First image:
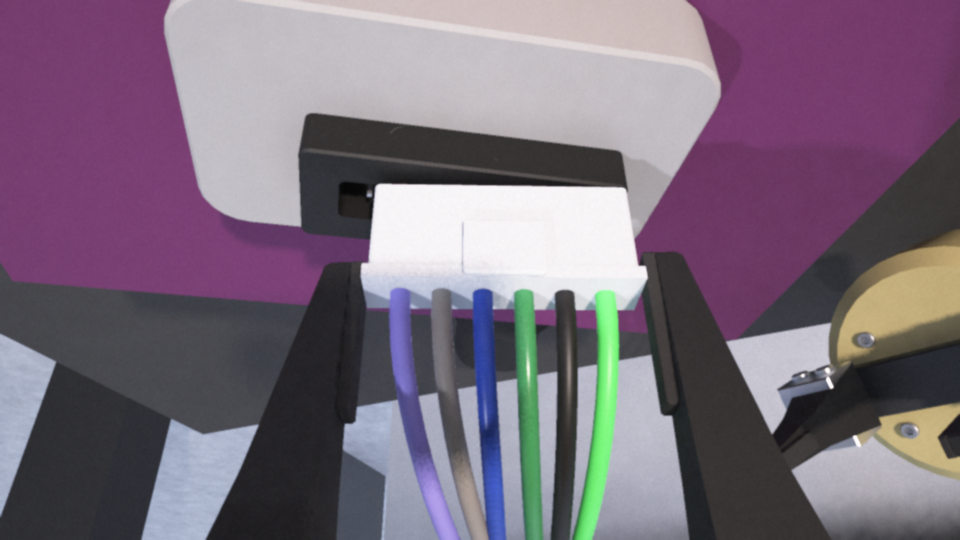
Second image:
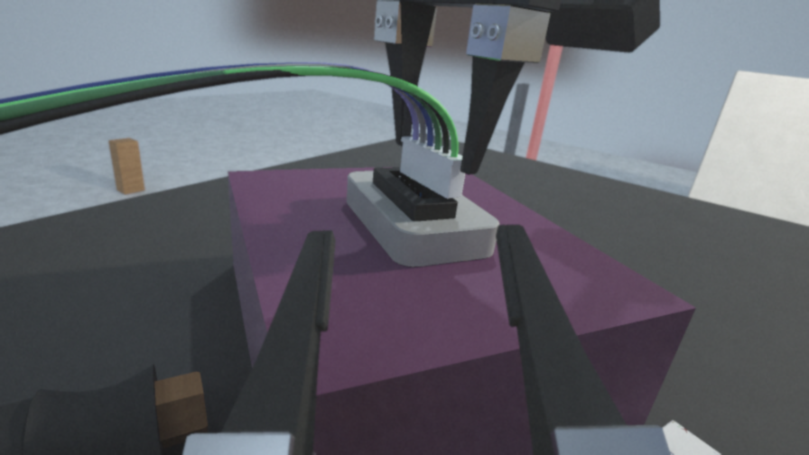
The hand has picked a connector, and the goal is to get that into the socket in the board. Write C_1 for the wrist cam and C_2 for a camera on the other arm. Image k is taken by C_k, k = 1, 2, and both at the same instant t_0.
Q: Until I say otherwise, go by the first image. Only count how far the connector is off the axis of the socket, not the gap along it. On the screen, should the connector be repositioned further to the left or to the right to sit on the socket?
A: It should be repositioned further to the left.
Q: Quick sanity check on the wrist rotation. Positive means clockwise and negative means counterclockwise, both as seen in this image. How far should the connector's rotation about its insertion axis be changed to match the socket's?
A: 8°
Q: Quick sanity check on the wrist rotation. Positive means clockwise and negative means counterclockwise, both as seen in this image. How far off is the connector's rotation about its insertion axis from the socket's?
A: -8°
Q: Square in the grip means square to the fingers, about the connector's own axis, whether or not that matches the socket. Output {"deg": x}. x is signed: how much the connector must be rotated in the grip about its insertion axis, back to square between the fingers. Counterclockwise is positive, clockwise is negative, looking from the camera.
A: {"deg": 4}
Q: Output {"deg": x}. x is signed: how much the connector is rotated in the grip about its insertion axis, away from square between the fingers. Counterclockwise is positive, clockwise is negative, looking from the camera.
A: {"deg": -4}
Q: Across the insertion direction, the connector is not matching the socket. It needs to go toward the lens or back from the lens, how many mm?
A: Back from the lens, 4.5 mm.
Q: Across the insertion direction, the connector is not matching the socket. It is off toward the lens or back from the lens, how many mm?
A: Toward the lens, 4.5 mm.
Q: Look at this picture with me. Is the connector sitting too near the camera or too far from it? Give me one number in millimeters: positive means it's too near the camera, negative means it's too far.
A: +4.5 mm
